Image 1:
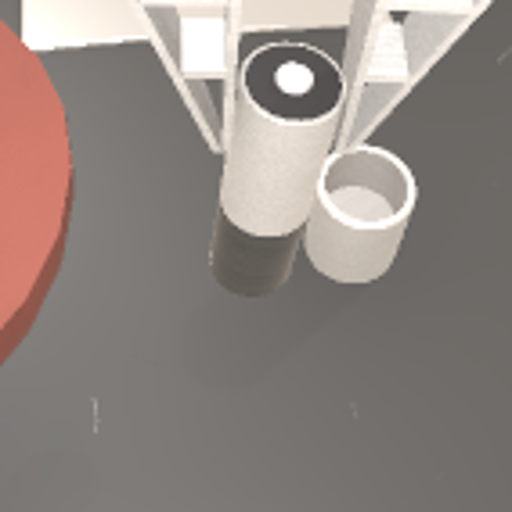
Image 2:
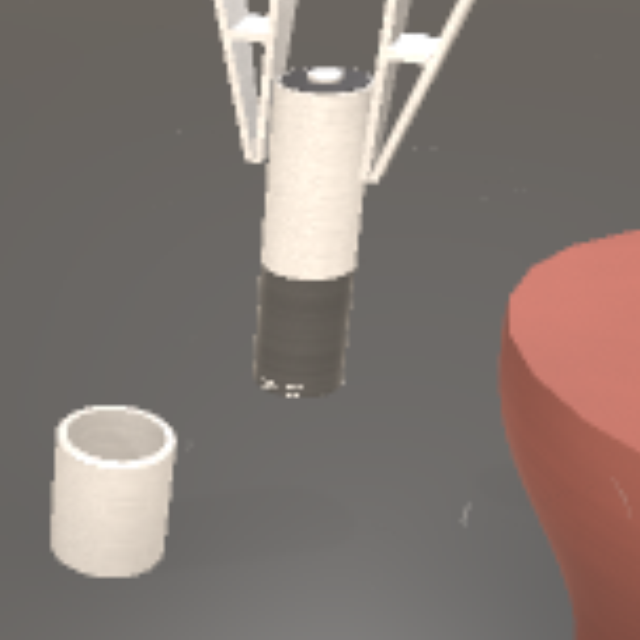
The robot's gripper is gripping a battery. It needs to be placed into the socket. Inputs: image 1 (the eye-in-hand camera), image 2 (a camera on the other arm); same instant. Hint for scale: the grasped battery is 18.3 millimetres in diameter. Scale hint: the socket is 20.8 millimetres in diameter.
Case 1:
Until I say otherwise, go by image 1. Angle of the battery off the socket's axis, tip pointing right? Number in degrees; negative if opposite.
-3
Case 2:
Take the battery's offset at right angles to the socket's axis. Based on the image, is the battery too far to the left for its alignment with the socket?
Yes
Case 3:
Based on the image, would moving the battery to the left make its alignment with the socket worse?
Yes
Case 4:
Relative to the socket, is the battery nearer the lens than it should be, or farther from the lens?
Nearer
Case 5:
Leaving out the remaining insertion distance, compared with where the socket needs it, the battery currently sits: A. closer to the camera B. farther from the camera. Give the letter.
A
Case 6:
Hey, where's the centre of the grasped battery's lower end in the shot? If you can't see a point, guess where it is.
(250, 261)
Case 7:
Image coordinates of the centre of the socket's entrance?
(366, 185)
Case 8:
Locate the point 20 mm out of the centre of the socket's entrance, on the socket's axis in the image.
(379, 139)
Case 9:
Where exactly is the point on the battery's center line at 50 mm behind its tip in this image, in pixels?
(281, 131)
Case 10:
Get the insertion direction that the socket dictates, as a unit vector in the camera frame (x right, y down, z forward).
[0.00, 0.36, 0.93]
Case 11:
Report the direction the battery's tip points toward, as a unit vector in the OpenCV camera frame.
[-0.06, 0.36, 0.93]
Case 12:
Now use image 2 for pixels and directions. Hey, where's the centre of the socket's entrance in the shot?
(116, 434)
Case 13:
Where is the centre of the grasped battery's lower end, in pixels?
(297, 378)
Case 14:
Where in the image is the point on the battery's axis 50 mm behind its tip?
(317, 154)
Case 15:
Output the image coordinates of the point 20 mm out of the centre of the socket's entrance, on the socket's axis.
(123, 352)
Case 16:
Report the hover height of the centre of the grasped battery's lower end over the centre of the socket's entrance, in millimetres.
9 mm
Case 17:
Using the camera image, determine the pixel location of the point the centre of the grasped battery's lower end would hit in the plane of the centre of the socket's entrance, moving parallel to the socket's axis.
(291, 413)
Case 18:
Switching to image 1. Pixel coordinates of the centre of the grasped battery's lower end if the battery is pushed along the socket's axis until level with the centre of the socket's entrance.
(248, 278)
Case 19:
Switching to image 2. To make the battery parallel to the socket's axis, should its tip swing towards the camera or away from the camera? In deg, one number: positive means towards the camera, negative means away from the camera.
-1
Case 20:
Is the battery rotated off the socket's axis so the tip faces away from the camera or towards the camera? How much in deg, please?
Towards, 1°
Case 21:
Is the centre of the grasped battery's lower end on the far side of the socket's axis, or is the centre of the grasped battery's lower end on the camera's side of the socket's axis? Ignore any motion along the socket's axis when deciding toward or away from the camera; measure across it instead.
Far side
